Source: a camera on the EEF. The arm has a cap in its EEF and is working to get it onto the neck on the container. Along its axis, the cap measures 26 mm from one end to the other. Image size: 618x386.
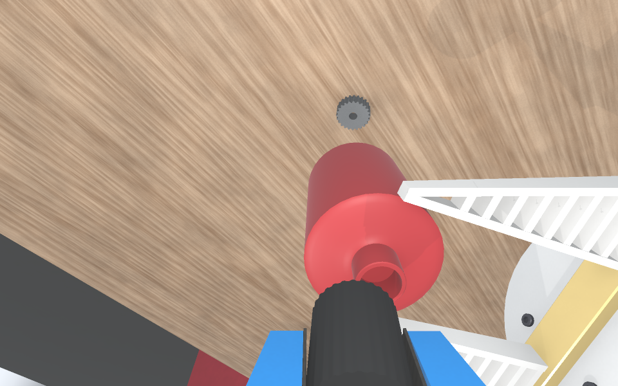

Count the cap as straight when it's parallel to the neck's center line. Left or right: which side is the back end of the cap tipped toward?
Left

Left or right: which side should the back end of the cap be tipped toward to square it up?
Right

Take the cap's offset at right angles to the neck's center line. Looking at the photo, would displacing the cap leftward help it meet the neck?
No

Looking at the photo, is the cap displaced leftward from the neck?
Yes
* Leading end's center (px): x=354, y=315
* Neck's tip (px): x=380, y=284
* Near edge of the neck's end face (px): x=376, y=262
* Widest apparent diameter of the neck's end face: 52 px
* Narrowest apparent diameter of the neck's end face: 44 px
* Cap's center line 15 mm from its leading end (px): x=357, y=364
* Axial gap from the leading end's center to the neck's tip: 11.1 mm
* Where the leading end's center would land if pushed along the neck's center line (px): x=350, y=288
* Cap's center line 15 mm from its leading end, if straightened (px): x=361, y=364
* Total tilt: 3°
